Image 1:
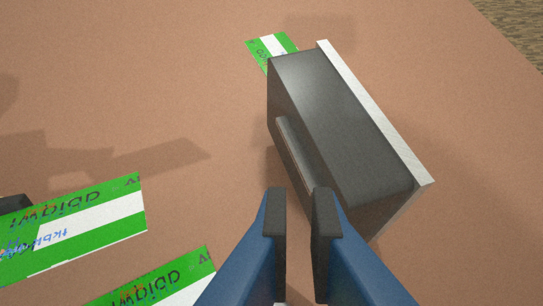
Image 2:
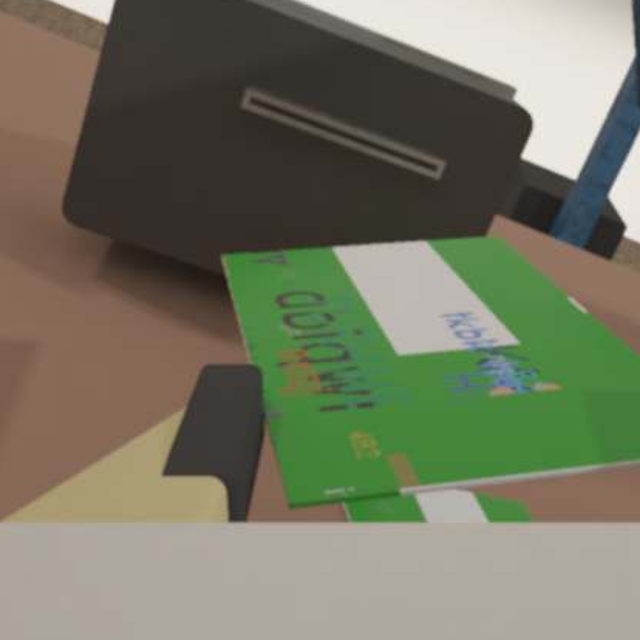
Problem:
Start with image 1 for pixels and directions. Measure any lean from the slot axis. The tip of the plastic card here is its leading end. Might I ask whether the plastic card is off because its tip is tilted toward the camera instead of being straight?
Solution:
No

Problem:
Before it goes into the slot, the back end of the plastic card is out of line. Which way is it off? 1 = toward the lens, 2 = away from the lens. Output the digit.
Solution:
1

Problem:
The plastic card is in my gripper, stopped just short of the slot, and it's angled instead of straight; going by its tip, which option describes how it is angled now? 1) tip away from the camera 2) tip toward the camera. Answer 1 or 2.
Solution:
1

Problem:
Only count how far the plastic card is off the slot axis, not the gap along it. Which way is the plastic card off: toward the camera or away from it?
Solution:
Away from the camera, 3.2 mm.

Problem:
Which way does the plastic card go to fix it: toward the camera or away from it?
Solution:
Toward the camera, 3.2 mm.

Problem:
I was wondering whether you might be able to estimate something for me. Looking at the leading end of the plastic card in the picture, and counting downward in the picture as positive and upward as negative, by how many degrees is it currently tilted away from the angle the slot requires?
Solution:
-4°

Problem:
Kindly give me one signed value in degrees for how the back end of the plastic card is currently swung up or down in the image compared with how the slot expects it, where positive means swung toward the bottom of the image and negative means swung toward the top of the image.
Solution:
+4°

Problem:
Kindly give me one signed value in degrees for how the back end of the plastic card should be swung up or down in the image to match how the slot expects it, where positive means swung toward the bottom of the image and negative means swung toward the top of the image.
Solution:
-4°
